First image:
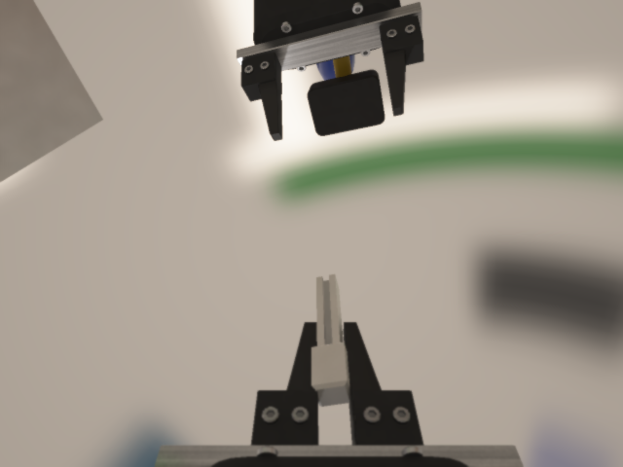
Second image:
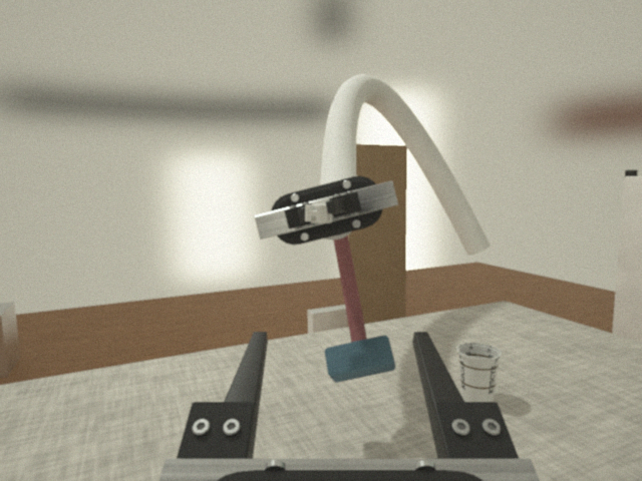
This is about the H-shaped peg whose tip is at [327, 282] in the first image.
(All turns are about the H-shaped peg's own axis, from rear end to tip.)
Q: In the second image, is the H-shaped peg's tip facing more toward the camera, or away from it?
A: toward

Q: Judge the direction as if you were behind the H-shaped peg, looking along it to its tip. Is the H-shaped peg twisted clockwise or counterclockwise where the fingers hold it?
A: counterclockwise

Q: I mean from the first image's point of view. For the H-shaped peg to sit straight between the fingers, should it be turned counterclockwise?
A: no

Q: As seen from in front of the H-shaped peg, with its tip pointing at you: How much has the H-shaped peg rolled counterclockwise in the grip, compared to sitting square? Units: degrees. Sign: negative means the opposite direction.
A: -14
